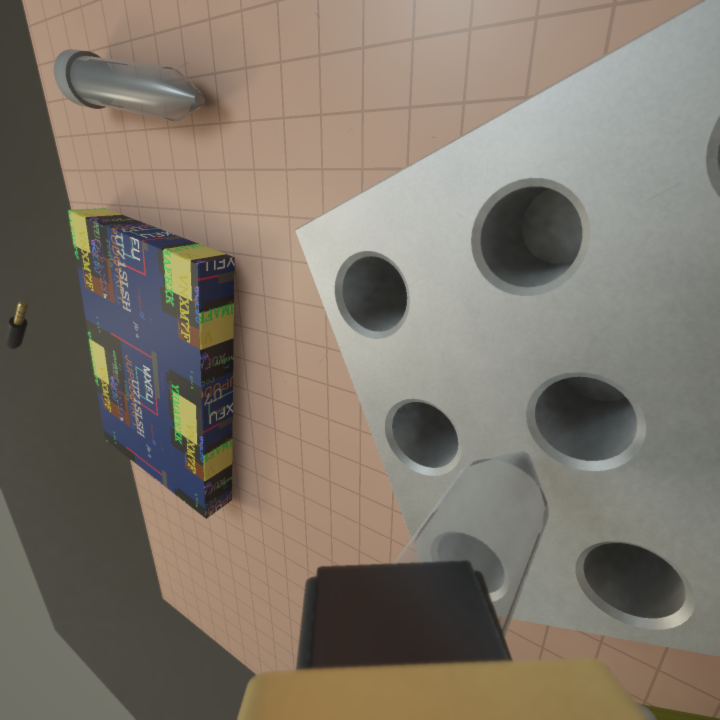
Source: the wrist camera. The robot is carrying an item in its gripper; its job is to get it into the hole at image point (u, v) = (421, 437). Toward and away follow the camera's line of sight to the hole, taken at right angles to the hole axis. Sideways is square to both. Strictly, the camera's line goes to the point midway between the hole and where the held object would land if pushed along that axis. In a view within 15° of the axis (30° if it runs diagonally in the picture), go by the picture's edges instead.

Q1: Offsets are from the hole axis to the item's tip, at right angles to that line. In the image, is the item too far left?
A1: No
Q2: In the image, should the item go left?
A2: Yes
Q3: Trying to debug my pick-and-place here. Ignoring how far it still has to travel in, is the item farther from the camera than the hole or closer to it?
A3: Closer
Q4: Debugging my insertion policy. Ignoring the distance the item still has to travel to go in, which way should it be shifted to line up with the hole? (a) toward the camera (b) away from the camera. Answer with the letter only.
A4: b
